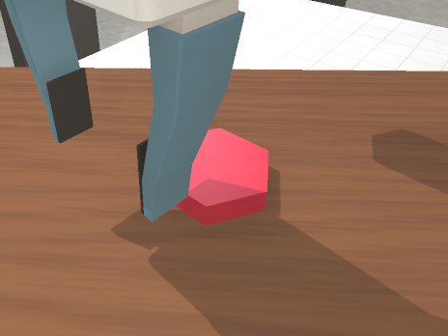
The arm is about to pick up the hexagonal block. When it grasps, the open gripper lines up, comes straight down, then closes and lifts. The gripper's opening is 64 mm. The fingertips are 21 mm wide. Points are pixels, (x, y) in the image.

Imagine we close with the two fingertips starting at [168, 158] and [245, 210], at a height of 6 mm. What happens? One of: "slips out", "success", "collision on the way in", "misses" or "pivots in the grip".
collision on the way in
